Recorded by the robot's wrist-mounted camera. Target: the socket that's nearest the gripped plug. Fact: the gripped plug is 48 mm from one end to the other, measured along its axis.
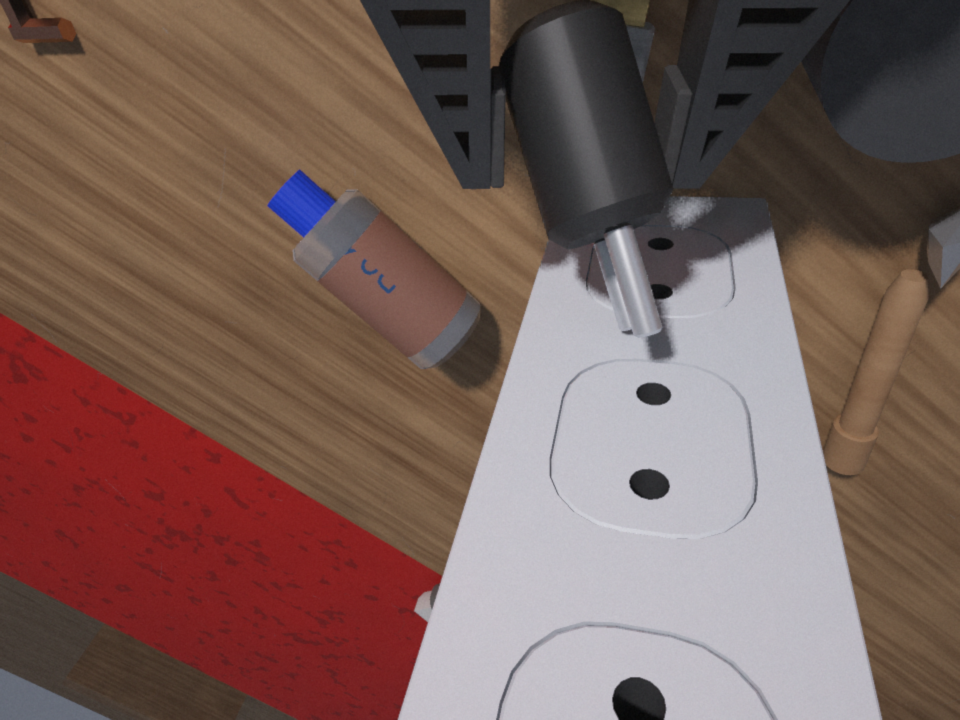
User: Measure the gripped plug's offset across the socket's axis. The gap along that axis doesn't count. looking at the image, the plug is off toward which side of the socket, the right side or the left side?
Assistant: the left side
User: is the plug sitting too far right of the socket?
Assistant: no
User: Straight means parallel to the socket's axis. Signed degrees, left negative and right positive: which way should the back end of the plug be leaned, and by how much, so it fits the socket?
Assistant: +21.3°
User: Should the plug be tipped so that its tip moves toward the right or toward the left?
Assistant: Its tip should move toward the left.
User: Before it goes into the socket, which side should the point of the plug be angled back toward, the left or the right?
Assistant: It should be angled back toward the left.
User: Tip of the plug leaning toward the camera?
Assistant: Yes
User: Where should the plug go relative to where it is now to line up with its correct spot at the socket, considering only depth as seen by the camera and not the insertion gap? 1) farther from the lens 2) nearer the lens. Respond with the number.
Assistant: 2
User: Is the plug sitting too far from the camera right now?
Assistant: Yes
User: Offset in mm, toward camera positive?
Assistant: -16 mm
